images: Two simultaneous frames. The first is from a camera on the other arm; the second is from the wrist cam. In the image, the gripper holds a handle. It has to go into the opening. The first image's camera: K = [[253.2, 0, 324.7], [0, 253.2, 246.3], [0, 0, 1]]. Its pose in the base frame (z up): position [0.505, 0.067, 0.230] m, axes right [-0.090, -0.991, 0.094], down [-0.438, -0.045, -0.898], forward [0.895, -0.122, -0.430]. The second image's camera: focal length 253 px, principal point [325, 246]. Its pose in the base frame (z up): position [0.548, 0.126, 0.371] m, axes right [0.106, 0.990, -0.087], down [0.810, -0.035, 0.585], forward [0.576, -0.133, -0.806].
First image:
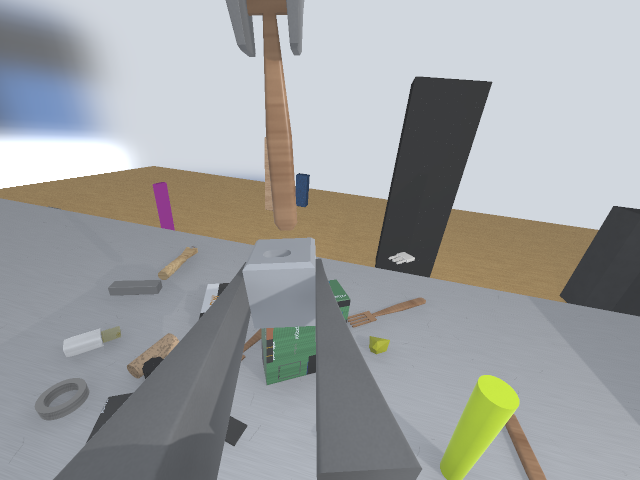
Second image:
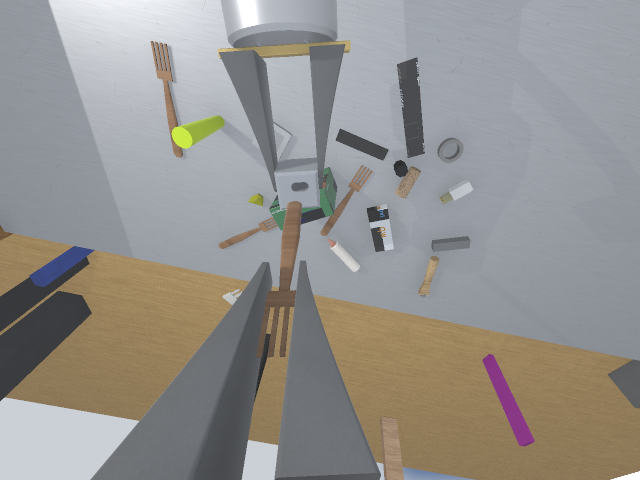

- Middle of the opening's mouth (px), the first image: [277, 253]
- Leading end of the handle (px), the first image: [286, 229]
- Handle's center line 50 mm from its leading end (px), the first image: [278, 135]
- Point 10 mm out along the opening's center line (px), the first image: [275, 237]
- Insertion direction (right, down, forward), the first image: [0.03, 0.89, 0.46]
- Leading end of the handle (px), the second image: [294, 202]
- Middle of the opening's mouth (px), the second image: [299, 186]
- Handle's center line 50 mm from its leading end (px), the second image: [290, 238]
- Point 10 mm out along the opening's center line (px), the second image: [299, 191]
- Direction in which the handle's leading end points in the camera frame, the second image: [-0.03, -0.65, 0.76]
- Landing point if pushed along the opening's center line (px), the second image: [295, 198]
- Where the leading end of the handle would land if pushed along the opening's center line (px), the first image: [288, 244]
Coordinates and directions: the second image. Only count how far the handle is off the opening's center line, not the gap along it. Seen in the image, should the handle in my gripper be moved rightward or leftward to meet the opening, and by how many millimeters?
Rightward, 2.3 mm
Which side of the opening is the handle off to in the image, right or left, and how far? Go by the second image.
Left, 2.3 mm
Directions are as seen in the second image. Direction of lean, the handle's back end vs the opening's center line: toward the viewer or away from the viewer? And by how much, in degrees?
Away, 6.1°
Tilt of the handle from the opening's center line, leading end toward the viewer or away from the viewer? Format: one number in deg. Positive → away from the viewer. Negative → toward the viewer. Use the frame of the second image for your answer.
-6.1
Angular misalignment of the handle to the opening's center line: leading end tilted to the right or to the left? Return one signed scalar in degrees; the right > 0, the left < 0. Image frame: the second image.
-1.0
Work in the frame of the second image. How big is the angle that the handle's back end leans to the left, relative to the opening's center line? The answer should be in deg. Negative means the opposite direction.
-1.0
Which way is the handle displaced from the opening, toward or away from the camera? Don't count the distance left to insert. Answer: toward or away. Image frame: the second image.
away
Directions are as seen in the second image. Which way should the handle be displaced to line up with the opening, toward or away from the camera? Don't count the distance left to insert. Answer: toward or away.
toward
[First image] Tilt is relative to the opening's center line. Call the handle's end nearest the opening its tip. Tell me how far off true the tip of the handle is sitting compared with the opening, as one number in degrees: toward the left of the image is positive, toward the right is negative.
1.6°
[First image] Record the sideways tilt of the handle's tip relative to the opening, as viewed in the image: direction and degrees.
Left, 1.6°
